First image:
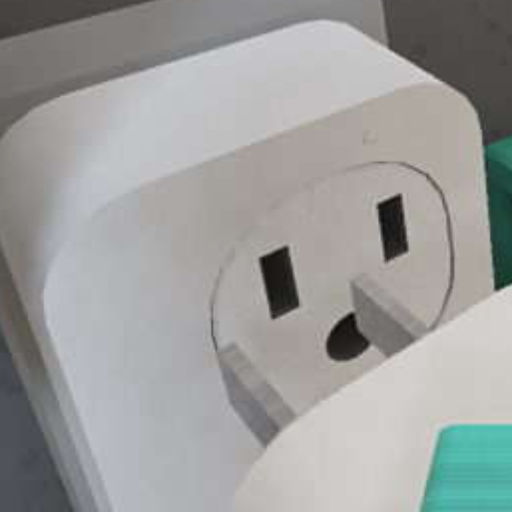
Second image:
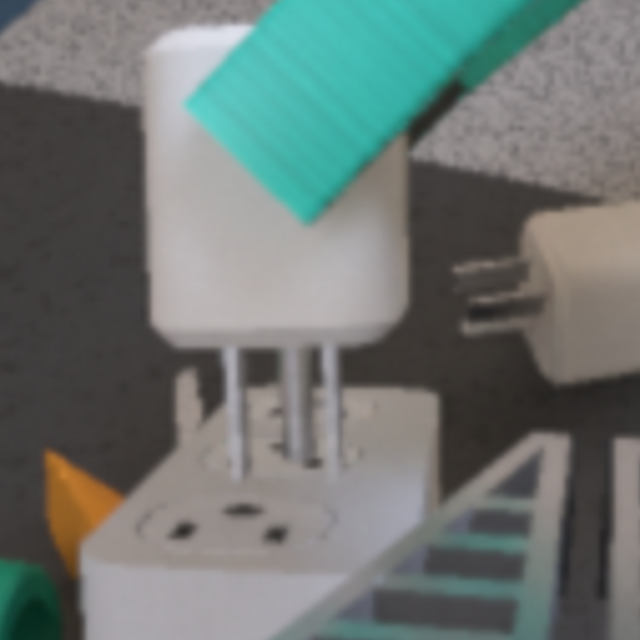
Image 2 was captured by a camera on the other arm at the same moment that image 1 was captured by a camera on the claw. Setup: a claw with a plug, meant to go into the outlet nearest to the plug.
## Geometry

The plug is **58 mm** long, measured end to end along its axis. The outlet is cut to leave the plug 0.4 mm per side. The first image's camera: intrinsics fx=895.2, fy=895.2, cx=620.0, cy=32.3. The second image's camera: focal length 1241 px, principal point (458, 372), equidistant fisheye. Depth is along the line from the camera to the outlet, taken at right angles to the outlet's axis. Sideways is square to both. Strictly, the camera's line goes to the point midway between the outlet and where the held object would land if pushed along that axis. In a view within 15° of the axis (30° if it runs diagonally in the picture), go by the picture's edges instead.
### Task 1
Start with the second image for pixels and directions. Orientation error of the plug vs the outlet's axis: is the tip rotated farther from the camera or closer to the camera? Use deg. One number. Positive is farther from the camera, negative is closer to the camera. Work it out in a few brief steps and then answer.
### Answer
If it were straight, the plug would be seen about 76° from end-on
It's seen about 77° from end-on
Its tail end leans 77 - 76 = 1° farther from the camera, so its tip points closer to the camera
Answer: -1

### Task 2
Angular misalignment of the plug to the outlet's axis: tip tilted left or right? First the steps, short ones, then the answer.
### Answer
Tip at (294, 469)
30 mm back along its center line: (285, 248)
If it were straight, that would be at (294, 248)
The difference has a component of 9.2 px left
At about 7.52 px/mm, that's 9.2 / 7.52 = 1.2 mm
Its tail end leans asin(1.2 / 30) = 2° that way, so its tip points right
Answer: right

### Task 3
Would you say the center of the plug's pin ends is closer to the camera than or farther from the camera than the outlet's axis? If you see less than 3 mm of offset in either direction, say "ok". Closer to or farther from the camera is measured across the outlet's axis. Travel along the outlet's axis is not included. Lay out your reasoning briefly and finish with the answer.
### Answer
The second image: tip at (294, 469), outlet at (236, 522)
The first image: tip at (305, 374), outlet at (345, 293)
Let g be the gap along the axis, d the offset away from the second image's camera, and s the offset to the right in the second image
s ≈ 8.1 mm
In the second image it looks 7.0 mm out along the axis: 0.96 g + 0.28 d - 0.01 s = 7.0
In the first image it looks 2.9 mm out along the axis: 0.69 g + 0.7 d - 0.19 s = 2.9
Solving: g = 7.8 mm, d = -1.3 mm
Answer: ok

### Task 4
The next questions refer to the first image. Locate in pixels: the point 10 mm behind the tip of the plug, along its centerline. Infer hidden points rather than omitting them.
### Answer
(362, 435)

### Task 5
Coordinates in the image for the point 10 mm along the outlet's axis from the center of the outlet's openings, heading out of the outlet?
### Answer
(394, 343)

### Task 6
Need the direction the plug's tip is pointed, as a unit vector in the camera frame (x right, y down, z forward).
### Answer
[-0.72, -0.30, 0.63]

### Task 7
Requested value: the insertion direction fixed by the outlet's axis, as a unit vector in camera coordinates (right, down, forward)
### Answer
[-0.69, -0.30, 0.66]

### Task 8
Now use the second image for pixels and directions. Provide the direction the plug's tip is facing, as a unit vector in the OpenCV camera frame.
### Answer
[0.02, 0.99, 0.15]

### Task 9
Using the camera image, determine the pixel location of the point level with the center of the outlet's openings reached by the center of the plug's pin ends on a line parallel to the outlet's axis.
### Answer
(295, 524)

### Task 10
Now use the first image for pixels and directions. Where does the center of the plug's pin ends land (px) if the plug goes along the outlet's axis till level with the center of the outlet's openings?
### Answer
(270, 331)
